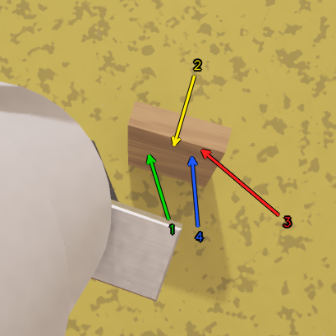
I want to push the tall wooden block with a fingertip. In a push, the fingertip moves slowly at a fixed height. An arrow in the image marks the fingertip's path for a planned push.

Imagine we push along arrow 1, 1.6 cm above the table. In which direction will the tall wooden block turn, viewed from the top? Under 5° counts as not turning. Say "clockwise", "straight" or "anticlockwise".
clockwise
